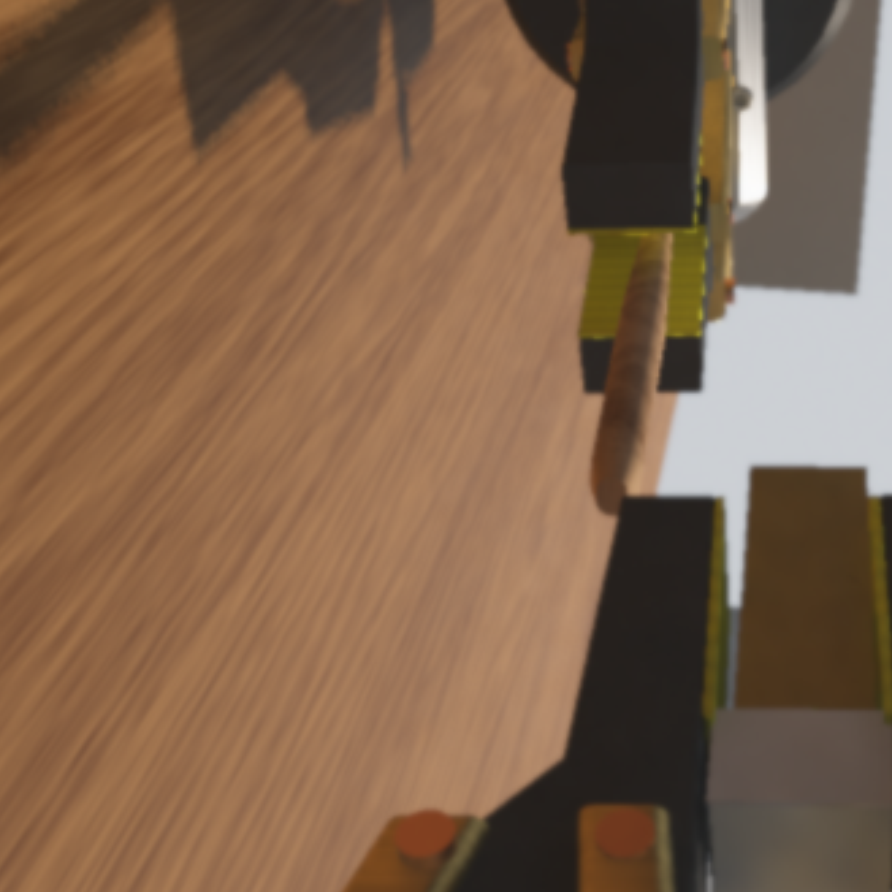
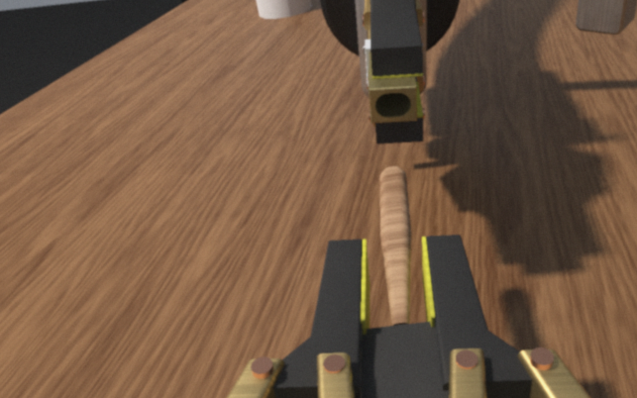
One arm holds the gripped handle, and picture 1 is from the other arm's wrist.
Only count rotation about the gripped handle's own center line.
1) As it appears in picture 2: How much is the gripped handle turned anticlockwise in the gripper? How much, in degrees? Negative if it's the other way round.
6.1

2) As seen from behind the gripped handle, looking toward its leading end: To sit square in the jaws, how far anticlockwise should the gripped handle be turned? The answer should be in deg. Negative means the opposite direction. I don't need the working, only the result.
-6.1

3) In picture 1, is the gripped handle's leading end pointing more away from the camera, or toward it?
toward

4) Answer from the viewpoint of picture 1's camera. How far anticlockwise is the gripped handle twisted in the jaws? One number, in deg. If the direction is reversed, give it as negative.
-6.1

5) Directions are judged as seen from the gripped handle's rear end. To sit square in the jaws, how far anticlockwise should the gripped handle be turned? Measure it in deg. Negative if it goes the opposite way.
-6.1
